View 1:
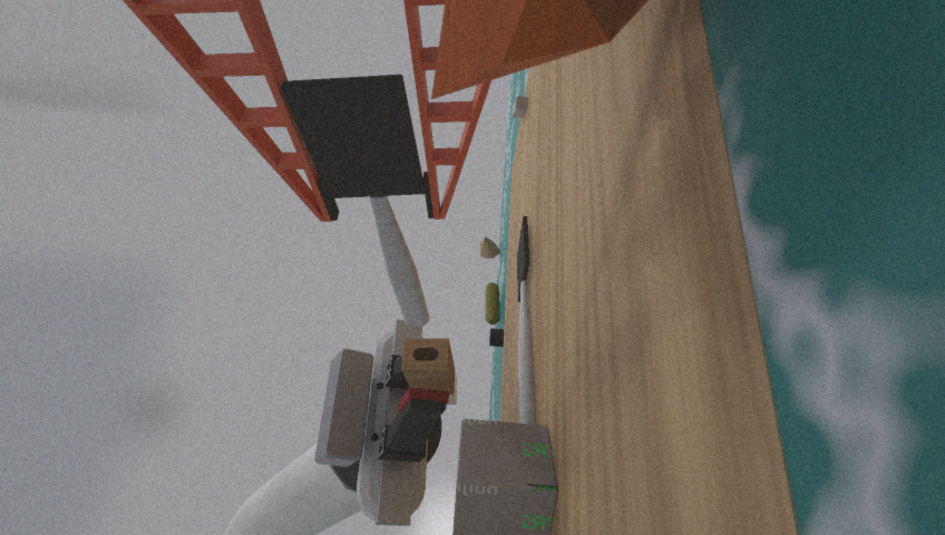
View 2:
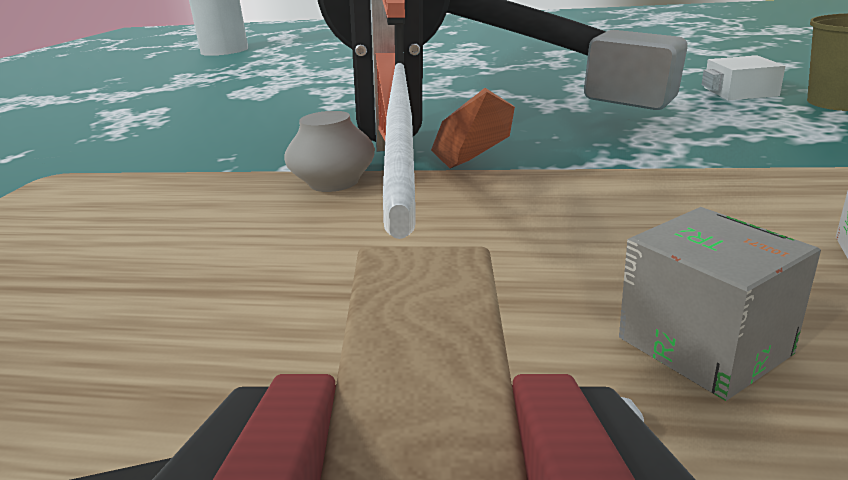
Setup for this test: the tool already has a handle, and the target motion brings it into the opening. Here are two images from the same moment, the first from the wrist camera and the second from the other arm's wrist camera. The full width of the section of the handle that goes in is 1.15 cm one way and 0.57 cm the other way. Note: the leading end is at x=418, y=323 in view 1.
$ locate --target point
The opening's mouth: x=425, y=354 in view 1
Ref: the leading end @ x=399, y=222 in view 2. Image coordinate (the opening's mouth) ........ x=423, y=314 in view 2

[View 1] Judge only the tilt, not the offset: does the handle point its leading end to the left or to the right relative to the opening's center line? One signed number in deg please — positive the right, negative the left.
0.1
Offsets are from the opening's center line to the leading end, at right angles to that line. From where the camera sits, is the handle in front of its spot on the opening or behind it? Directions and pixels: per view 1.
behind
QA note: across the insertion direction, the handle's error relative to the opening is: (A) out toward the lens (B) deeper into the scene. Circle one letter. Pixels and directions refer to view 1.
B
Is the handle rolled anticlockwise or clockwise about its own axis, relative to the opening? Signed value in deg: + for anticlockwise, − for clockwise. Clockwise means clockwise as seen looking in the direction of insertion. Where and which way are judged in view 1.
0.2
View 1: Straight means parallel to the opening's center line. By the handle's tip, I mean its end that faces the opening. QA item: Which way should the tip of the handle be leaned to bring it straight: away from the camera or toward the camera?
The tip should be leaned 2.0° away from the camera.
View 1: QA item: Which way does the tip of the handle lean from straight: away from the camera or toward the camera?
The tip leans 2.0° toward the camera.
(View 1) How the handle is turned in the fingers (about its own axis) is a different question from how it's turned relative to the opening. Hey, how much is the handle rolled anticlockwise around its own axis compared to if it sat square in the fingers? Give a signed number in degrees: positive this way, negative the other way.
0.0
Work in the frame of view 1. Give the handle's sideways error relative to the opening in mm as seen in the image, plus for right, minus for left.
+1.2 mm
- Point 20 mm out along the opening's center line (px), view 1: x=420, y=336
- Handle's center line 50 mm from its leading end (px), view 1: x=397, y=258
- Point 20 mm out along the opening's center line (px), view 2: x=423, y=238
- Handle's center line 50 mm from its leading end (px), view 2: x=399, y=115
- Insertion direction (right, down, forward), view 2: [0.00, 0.53, -0.85]
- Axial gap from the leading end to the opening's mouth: 25.2 mm
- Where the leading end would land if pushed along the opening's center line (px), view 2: x=393, y=313
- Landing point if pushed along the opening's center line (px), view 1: x=425, y=346
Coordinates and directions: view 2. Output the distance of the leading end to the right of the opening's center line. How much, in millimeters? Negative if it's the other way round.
-4.3
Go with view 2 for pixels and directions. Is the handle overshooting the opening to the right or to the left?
left
